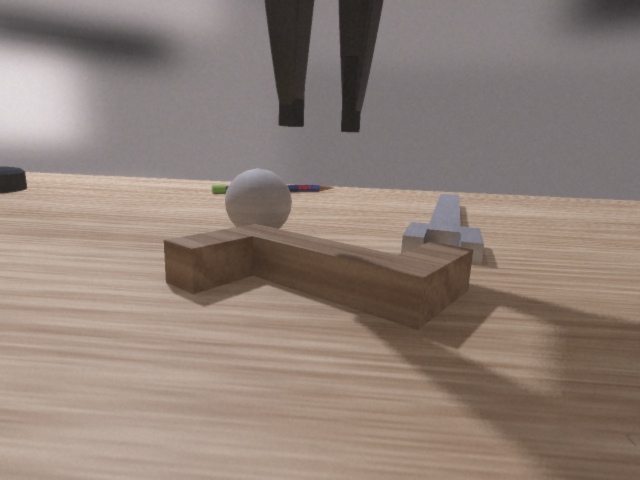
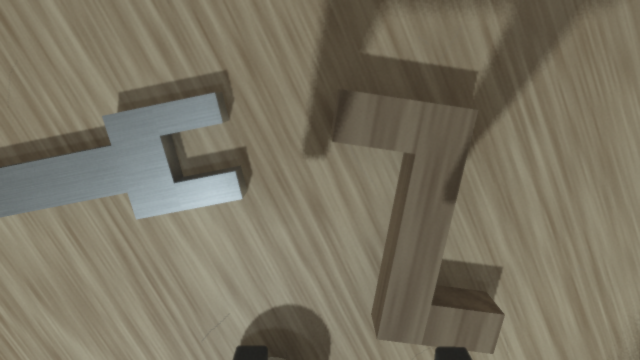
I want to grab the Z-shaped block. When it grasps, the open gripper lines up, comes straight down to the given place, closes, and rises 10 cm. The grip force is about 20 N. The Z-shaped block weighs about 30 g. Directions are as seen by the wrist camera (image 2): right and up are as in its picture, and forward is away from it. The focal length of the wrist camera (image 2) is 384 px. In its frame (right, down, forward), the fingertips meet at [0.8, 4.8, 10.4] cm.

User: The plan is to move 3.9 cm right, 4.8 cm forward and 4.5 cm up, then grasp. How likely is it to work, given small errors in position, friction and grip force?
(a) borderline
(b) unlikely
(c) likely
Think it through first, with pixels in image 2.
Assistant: Open fingertips: [382, 186] and [495, 187]
Their height above the table: 0.6 cm
Way in: clear.
The fingers overlap it by 1.2 cm from their tips.
Width at the pads: 1.9 cm
Once gripped, the pads press on it about 10° from head-on.
Weight: about 30 g
Center of mass: [417, 225], 1.5 cm horizontally from the middle of where it's gripped
The pads can hold that.
Answer: c
